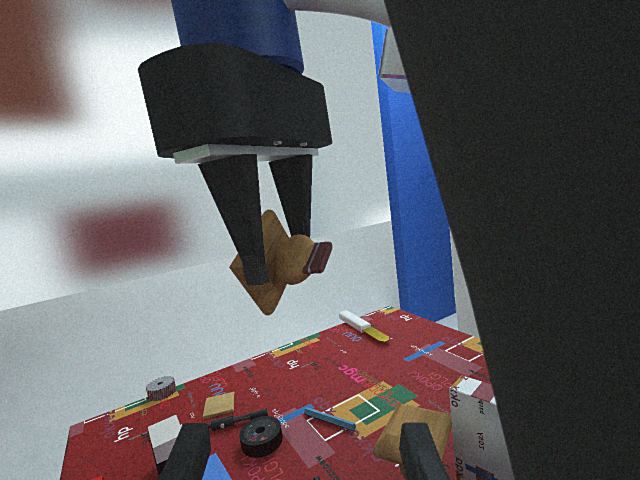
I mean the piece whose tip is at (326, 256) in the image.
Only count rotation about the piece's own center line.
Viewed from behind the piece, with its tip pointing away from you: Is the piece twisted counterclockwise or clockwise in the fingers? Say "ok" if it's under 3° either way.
clockwise

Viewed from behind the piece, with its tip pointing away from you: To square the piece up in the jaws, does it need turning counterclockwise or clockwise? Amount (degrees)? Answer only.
counterclockwise, 30°

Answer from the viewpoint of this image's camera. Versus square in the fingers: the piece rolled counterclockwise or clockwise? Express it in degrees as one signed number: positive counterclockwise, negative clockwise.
+30

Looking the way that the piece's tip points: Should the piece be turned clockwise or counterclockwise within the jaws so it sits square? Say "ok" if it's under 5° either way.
counterclockwise
